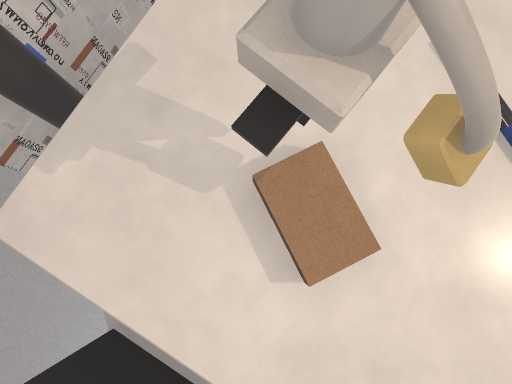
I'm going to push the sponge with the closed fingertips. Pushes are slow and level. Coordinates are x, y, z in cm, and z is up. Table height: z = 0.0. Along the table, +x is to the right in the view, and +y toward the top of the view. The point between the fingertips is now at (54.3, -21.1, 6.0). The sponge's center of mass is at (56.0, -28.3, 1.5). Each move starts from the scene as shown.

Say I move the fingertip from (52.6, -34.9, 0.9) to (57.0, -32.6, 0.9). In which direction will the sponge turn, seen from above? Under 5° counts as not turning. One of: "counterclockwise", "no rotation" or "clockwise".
counterclockwise

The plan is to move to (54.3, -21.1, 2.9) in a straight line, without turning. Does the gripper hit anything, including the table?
No.

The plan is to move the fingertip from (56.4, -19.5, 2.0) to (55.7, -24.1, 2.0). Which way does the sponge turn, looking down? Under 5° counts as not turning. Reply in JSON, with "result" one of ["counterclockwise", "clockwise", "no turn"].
{"result": "no turn"}

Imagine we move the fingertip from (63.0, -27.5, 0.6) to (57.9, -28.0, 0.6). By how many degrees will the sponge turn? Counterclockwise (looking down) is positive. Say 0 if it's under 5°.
0

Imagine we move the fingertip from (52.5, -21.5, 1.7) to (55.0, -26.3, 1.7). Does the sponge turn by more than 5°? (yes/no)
no
